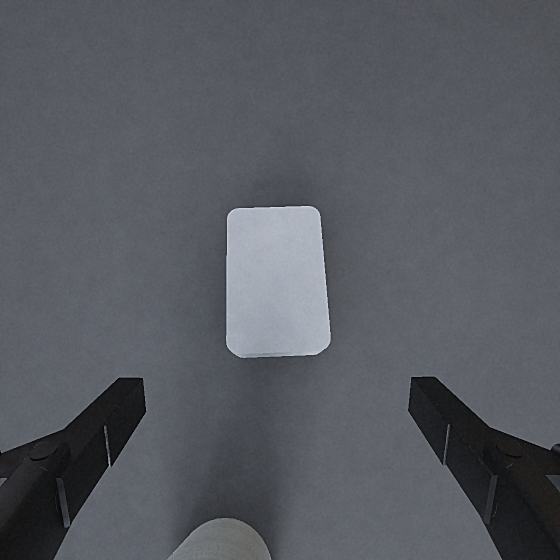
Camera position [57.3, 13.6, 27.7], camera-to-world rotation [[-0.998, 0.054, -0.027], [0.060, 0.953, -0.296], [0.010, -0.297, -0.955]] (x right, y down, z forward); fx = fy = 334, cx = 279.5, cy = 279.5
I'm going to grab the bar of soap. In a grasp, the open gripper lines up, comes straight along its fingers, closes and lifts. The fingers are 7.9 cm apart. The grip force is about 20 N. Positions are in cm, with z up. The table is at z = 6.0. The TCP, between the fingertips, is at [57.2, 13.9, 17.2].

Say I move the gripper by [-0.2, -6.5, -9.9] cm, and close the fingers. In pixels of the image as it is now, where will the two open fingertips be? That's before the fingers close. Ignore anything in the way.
[212, 283] and [335, 283]

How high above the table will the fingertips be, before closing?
1.3 cm

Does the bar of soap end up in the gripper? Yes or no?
Yes

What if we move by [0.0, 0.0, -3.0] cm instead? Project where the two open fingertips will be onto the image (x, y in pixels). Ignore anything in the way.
[173, 392] and [380, 391]

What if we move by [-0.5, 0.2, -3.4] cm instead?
[191, 397] and [391, 396]

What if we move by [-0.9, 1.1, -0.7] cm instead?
[181, 429] and [435, 427]

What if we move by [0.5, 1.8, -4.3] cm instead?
[171, 438] and [365, 437]
